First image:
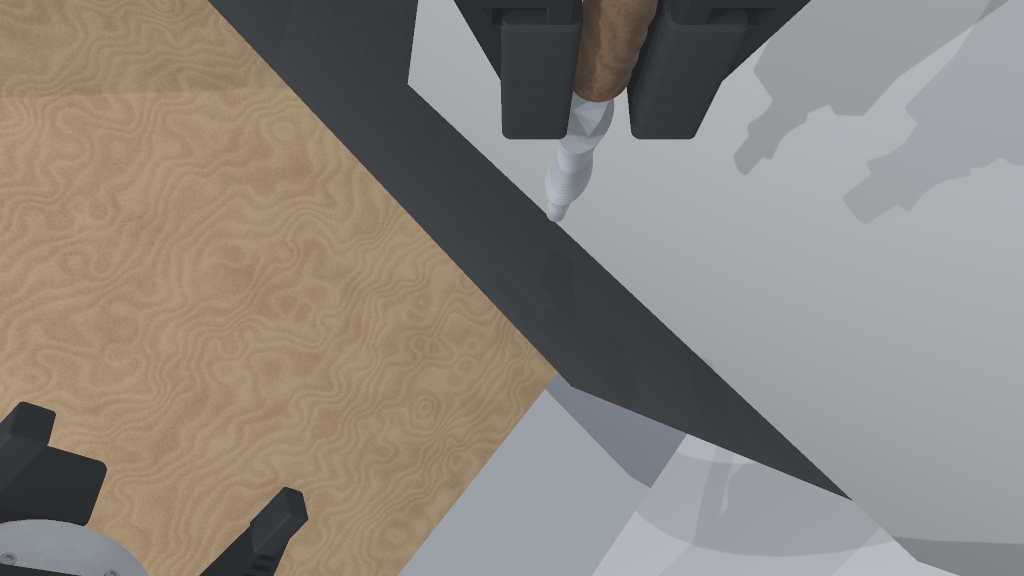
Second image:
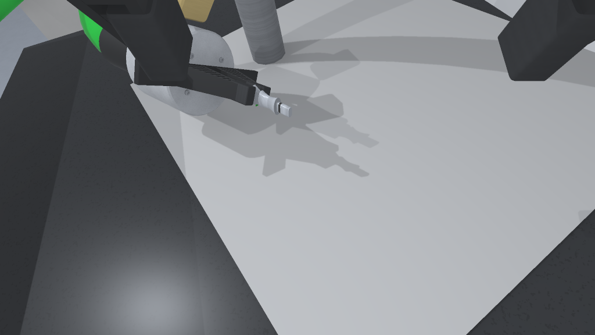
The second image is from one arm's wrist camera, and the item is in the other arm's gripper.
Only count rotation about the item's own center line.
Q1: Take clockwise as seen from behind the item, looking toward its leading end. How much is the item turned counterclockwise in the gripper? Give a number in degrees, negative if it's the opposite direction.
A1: -22
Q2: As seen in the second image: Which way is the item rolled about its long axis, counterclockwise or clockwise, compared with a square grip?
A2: counterclockwise
